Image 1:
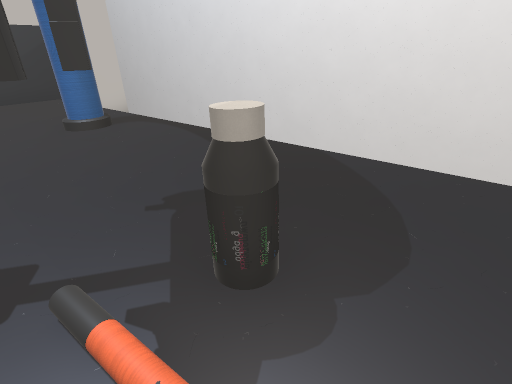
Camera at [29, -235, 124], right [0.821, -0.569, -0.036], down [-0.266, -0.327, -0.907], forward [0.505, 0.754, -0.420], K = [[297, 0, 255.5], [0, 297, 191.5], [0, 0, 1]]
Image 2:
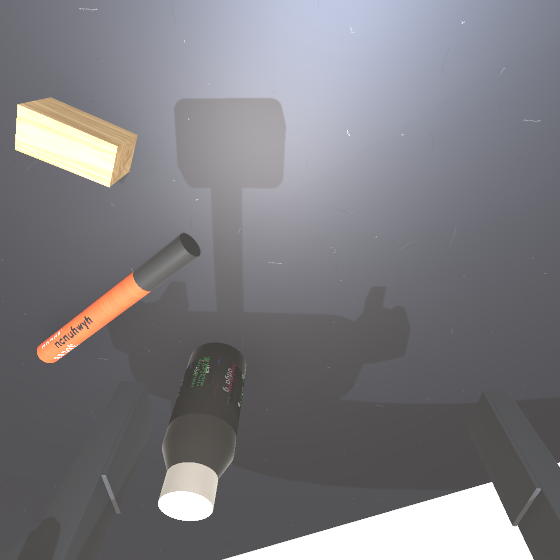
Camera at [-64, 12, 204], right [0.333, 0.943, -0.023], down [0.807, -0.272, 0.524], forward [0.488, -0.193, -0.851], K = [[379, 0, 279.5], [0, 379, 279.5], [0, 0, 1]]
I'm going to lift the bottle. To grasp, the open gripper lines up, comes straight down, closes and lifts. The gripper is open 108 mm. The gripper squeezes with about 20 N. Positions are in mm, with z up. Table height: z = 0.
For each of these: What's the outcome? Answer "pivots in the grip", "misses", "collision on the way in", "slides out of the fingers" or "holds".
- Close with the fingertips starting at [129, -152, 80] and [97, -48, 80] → holds
